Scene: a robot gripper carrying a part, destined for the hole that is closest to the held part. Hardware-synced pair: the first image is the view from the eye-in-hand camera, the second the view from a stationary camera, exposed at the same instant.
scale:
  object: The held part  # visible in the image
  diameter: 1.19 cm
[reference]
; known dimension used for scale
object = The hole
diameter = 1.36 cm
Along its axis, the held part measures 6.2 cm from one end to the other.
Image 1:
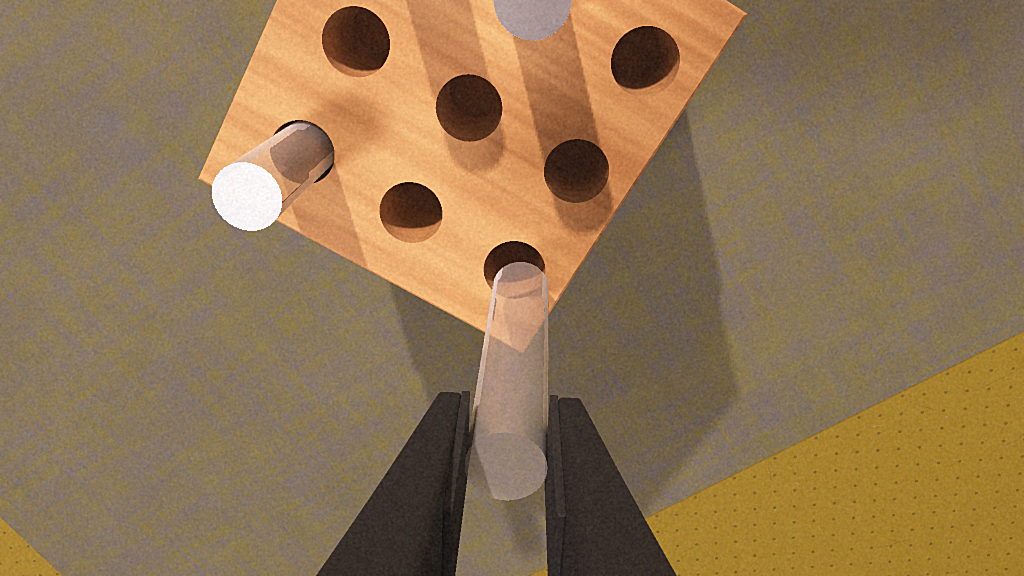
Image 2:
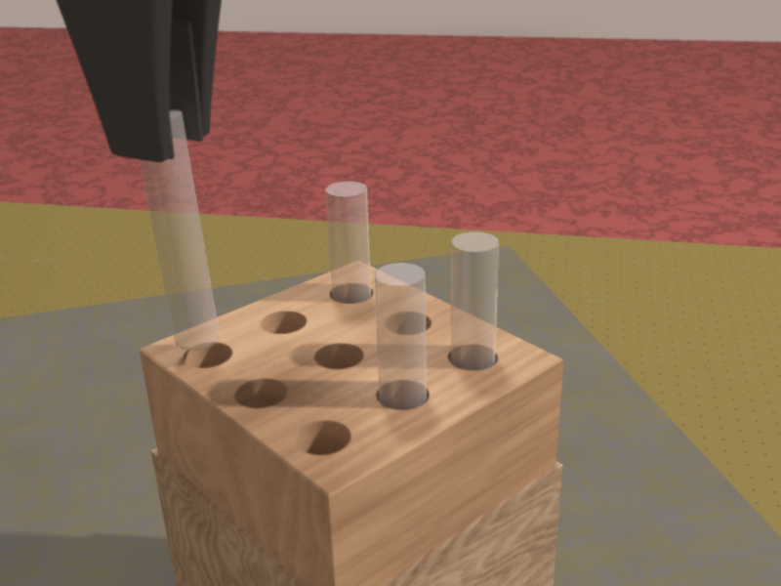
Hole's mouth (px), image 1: [514, 270]
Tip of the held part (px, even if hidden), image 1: [521, 285]
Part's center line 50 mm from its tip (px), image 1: [509, 418]
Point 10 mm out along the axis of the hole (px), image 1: [513, 287]
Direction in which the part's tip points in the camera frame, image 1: [0.05, -0.42, 0.91]
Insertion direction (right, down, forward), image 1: [0.03, -0.37, 0.93]
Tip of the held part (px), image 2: [197, 340]
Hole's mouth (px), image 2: [207, 354]
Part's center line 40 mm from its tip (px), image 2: [172, 202]
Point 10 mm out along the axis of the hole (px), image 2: [203, 323]
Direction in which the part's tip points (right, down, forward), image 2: [0.07, 0.89, 0.44]
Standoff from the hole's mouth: 5.1 mm
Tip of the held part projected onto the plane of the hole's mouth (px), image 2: [200, 356]
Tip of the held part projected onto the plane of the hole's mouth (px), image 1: [521, 276]
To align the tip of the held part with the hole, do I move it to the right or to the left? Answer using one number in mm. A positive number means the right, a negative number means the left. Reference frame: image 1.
-1.6
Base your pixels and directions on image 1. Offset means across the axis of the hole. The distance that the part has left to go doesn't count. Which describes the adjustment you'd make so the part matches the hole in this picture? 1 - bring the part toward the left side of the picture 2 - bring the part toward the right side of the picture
1
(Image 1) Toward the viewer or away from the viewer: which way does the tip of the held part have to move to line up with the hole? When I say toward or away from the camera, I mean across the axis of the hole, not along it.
Toward
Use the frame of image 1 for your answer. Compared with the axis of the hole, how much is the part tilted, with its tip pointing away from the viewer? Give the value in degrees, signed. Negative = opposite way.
-3
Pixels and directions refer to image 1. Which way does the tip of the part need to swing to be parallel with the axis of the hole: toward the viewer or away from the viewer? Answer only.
Away
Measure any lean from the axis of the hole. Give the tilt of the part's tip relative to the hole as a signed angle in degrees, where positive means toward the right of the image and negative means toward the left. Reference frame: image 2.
+2°
